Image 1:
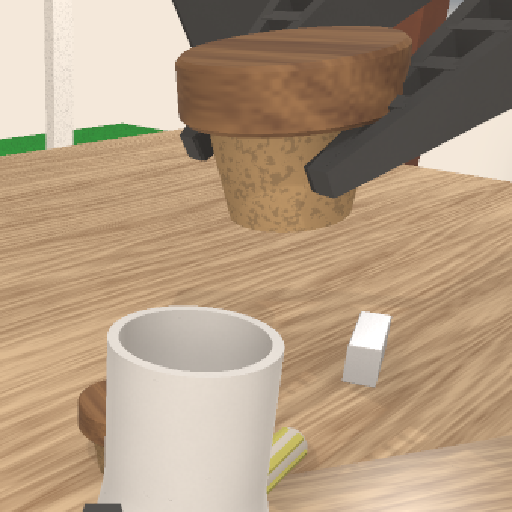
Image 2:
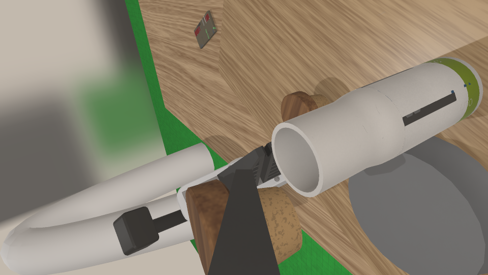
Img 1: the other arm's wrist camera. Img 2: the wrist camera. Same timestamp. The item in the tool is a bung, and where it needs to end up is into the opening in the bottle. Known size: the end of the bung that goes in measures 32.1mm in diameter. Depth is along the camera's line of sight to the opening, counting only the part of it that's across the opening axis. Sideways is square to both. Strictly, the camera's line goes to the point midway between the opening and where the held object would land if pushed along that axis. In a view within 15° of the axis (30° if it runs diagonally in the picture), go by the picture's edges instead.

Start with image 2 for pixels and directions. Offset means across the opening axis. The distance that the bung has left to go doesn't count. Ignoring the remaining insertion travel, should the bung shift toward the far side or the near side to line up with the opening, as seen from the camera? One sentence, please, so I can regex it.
It should shift toward the far side.
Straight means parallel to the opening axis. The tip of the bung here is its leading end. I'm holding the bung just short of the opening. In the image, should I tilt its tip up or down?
Up
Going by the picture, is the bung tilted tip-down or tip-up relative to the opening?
tip-down
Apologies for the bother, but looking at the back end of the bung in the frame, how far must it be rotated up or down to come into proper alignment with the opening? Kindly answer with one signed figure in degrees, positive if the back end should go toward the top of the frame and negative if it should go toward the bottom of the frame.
-8°
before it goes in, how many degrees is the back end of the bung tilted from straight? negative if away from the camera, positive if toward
-4°
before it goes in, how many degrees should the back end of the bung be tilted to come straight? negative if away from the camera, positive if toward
+4°
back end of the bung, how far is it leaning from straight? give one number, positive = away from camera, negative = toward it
+4°
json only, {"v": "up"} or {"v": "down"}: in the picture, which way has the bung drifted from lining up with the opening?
{"v": "down"}
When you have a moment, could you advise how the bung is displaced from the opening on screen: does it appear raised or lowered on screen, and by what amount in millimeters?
Lowered, 20 mm
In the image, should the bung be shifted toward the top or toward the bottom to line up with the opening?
Toward the top
